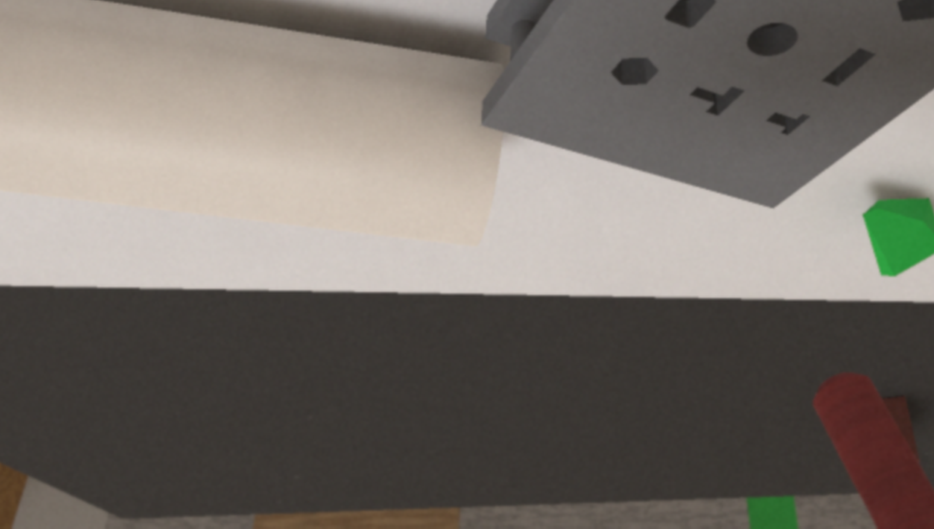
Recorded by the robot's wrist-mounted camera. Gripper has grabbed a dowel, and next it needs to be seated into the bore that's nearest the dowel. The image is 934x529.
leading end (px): (837, 384)
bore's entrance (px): (772, 39)
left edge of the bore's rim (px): (747, 44)
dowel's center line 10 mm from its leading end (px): (879, 460)
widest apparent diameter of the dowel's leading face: 42 px
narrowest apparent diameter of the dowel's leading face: 17 px
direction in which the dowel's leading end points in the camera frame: [-0.25, -0.69, 0.68]
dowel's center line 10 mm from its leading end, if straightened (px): (853, 469)
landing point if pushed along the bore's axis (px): (774, 41)

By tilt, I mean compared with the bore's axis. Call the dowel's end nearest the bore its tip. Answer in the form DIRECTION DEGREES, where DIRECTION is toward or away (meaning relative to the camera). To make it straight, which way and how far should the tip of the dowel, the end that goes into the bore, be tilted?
toward 5

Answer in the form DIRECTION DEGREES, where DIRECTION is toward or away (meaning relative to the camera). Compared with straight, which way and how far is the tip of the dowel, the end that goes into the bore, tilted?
away 5

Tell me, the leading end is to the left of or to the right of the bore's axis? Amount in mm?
0.2 mm right

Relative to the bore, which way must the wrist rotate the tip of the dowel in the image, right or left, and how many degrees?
Right, 17 degrees

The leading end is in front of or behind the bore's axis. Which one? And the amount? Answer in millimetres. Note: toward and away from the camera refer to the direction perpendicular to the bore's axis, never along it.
0.5 mm behind

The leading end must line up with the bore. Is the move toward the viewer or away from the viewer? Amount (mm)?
0.5 mm toward
